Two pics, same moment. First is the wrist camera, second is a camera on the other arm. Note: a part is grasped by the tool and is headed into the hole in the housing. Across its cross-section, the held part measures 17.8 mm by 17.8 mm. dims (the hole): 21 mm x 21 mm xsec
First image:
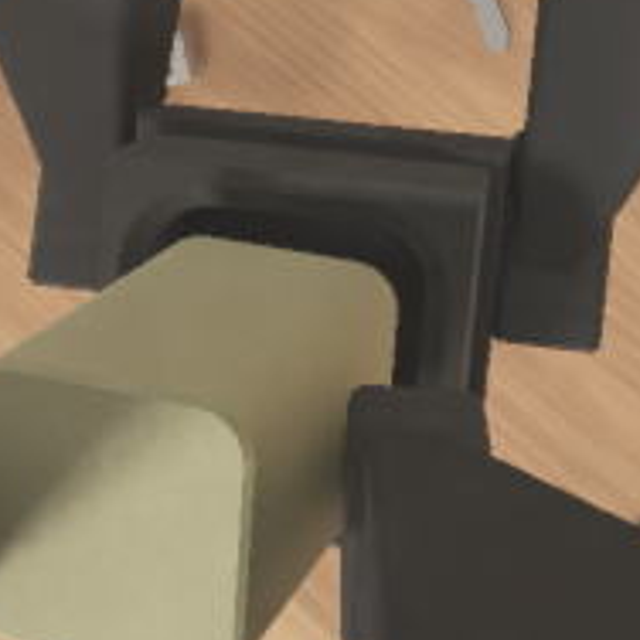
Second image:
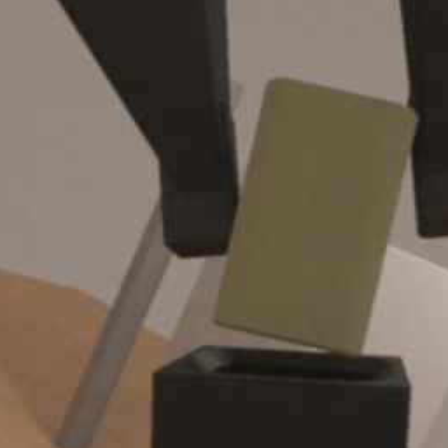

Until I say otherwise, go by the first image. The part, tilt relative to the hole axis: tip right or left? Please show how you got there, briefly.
Tip at (274, 364)
20 mm back along its center line: (161, 469)
If it were straight, that would be at (217, 447)
The difference has a component of 57.3 px left
At about 16.08 px/mm, that's 57.3 / 16.08 = 3.6 mm
Its rear end leans asin(3.6 / 20) = 10° that way, so its tip points right
Final answer: Right
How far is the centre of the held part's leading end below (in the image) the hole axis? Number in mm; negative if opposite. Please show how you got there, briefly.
Tip at (274, 364), hole at (274, 357)
Gap along the axis ≈ 2.7 mm
Pushed straight in, it lands at (280, 355)
Its miss has a component of 2.6 px up in the image
Scale that way ≈ 13.15 px/mm
Offset = 2.6 / 13.15 = 0.2 mm
Final answer: -0.2
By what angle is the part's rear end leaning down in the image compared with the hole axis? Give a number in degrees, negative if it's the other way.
5
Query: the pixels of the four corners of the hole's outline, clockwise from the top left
(146, 203), (429, 234), (402, 513), (127, 473)
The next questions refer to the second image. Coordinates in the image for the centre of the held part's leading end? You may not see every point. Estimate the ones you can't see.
(290, 341)
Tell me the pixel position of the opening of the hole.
(293, 363)
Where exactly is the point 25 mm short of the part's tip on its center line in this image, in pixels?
(336, 141)
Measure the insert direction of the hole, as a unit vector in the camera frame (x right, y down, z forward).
[-0.05, 0.99, 0.13]
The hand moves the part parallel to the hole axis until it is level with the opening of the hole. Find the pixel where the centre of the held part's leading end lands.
(289, 363)
